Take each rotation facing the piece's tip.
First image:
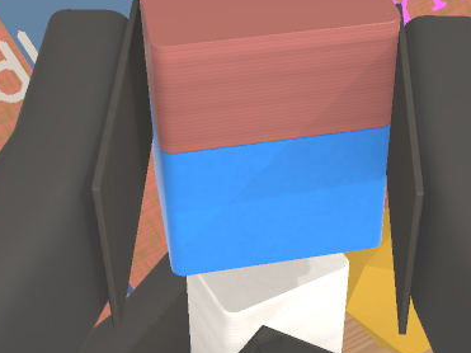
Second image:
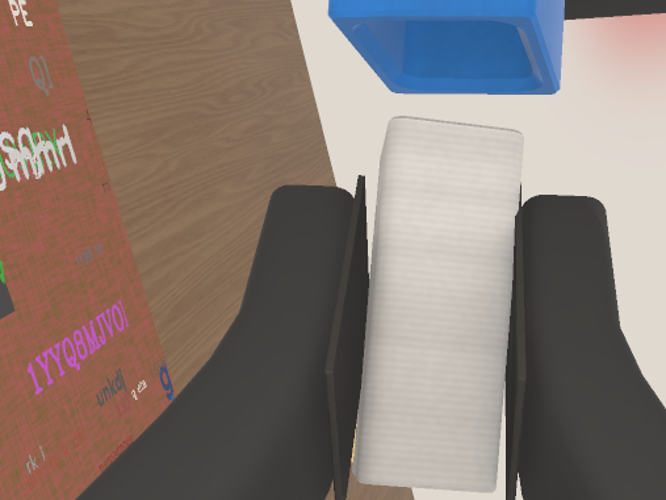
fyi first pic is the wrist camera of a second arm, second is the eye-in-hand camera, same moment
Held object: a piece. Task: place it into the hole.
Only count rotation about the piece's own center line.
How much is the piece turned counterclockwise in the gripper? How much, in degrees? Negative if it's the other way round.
7
